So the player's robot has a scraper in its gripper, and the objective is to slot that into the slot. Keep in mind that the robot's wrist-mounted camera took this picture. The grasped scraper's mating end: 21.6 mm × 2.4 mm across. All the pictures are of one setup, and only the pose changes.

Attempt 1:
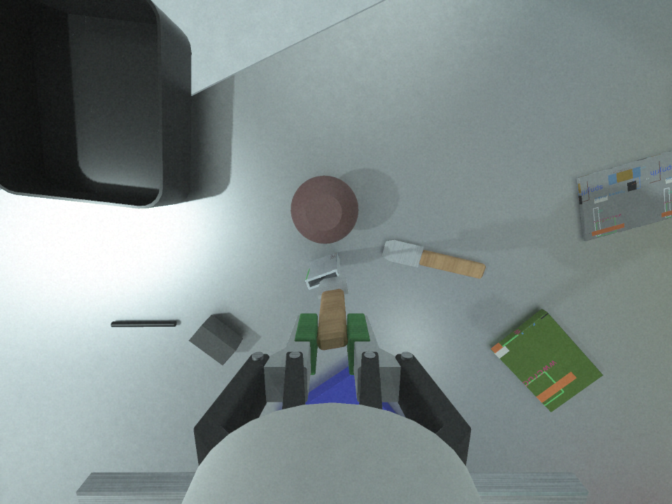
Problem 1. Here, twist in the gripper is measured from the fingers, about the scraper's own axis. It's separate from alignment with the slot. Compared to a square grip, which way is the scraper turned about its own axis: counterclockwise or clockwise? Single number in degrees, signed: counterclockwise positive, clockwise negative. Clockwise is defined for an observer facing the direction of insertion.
11
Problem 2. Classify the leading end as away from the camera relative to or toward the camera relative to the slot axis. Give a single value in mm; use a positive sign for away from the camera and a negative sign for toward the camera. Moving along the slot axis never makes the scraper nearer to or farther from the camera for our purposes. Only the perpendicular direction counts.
-2.8
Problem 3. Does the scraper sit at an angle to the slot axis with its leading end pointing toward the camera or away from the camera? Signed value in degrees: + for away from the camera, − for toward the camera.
-1
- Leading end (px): (333, 277)
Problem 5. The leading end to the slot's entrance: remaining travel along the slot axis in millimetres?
Hard to tell at this size: roughly 0 to 21 mm. A closer look would help.

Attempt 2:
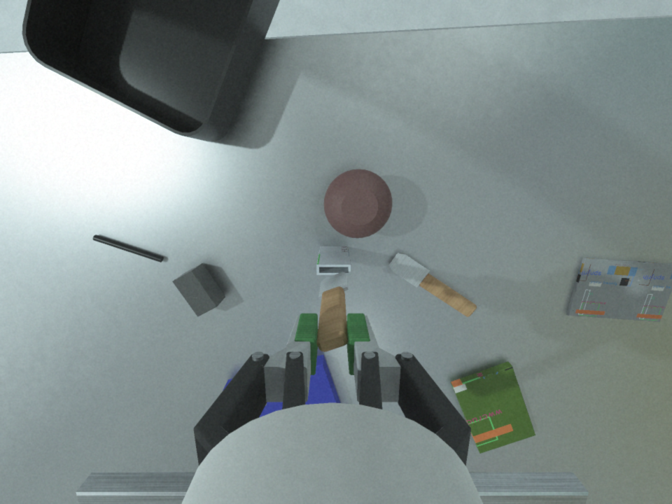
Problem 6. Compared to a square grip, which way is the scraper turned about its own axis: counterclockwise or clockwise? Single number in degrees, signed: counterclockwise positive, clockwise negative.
21
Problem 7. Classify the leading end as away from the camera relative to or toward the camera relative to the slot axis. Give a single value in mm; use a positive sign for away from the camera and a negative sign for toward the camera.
4.2
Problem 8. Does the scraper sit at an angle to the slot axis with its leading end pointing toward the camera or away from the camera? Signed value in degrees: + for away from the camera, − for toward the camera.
0
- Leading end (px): (334, 275)
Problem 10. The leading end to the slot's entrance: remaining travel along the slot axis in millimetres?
Hard to tell at this size: roughly 0 to 22 mm. A closer look would help.

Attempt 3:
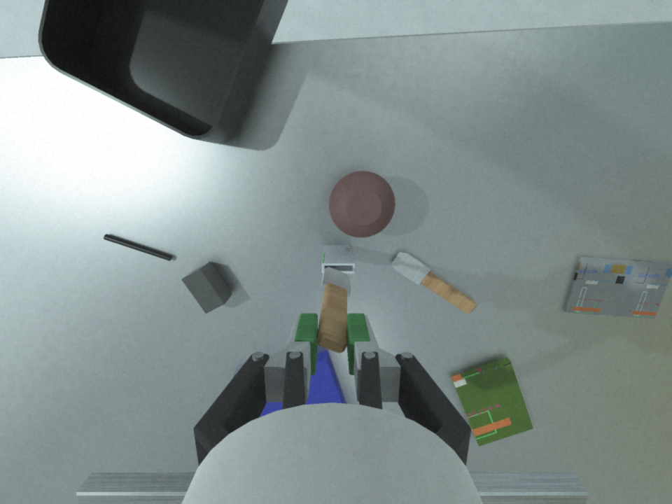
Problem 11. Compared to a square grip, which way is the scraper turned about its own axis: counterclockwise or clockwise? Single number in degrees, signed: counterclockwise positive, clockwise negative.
-22
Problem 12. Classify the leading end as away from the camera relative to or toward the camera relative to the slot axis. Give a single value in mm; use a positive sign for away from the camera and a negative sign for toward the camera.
-1.7
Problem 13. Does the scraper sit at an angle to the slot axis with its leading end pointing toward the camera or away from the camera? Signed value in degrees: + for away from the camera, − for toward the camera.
-2
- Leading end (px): (337, 270)
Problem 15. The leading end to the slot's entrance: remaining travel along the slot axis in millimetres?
Hard to tell at this size: roughly 5 to 32 mm. A closer look would help.

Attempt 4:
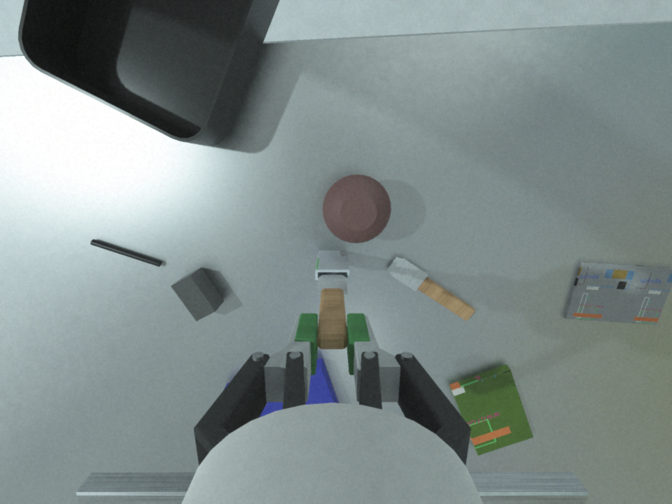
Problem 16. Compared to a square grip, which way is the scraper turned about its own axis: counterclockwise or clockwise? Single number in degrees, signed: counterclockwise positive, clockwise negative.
0
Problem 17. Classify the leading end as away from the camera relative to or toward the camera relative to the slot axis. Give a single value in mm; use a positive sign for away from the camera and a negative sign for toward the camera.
-0.3
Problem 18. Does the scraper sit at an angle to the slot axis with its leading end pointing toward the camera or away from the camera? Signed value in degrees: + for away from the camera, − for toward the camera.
0
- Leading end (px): (332, 275)
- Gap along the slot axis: 1.0 mm

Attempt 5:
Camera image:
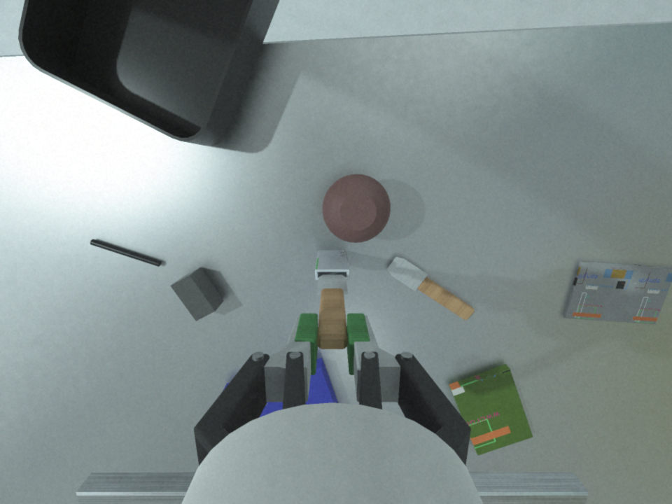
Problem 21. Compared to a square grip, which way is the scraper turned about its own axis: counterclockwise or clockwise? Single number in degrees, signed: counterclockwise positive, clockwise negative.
0
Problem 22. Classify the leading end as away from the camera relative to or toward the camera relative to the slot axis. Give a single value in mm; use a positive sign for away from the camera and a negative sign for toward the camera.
0.0
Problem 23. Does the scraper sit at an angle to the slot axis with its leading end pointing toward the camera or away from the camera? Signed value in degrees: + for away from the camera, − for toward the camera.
0
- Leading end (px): (332, 275)
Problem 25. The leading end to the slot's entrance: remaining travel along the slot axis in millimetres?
Hard to tell at this size: roughly 0 to 21 mm. A closer look would help.

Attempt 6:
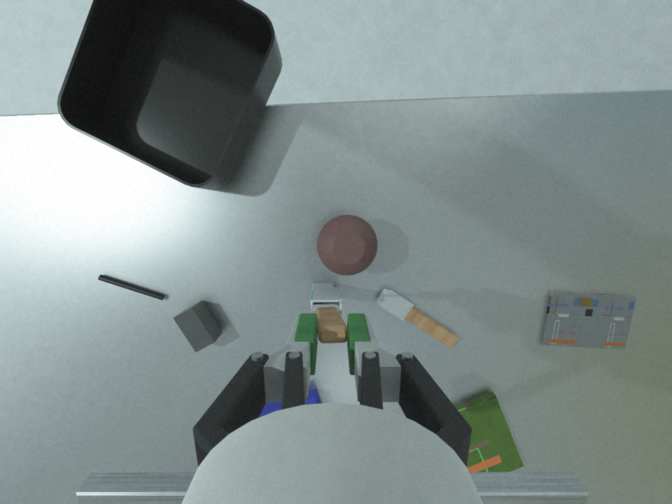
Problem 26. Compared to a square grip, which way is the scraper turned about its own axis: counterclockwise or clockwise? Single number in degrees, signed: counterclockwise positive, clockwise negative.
1
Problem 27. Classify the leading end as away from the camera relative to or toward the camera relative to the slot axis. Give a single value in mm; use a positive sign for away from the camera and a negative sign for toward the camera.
-6.8
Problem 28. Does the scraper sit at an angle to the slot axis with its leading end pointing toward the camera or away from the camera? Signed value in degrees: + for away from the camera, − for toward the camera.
9
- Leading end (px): (324, 305)
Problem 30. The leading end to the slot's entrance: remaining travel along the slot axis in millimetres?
Hard to tell at this size: roughly 14 to 44 mm. A closer look would help.

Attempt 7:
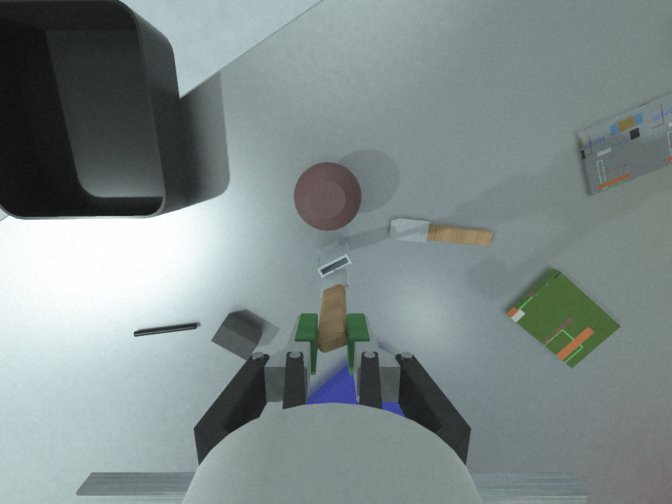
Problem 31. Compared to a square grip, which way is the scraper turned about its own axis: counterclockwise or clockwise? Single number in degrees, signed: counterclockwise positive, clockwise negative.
24
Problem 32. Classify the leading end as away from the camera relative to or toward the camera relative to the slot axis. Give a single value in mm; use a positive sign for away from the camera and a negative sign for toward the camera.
2.8
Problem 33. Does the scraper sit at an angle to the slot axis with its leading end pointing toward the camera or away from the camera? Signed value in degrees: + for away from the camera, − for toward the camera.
-1
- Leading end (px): (335, 272)
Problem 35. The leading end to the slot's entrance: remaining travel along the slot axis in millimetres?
Hard to tell at this size: roughly 1 to 28 mm. A closer look would help.

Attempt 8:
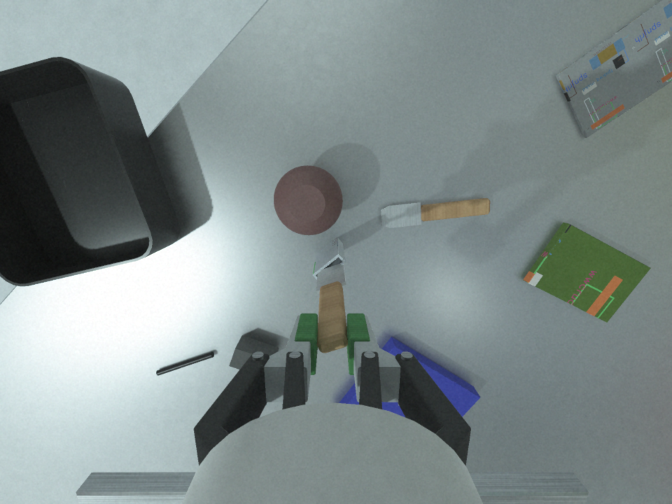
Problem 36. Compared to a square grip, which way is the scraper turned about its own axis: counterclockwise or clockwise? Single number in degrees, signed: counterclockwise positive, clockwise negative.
20
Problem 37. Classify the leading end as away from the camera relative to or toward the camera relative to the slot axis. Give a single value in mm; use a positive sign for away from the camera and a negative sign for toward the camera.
-1.5
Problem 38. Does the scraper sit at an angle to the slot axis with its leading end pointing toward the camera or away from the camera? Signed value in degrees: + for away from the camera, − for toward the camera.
-4
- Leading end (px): (330, 267)
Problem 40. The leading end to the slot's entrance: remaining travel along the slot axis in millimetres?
Hard to tell at this size: roughly 0 to 21 mm. A closer look would help.
